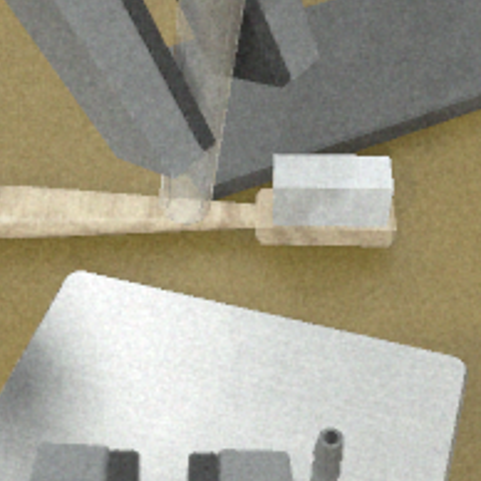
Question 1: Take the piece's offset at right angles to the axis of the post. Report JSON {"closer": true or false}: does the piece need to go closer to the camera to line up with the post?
{"closer": true}
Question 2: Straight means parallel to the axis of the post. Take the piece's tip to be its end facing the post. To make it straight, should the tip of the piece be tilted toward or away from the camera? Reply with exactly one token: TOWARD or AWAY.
TOWARD
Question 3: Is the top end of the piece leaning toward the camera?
Yes
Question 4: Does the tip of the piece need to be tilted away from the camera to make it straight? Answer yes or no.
no
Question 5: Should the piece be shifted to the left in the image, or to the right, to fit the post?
It should be shifted to the right.
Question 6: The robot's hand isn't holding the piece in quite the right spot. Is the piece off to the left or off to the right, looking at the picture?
It's off to the left.
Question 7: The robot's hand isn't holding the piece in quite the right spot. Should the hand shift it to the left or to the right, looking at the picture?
It should shift it to the right.
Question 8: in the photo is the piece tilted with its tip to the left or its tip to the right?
left
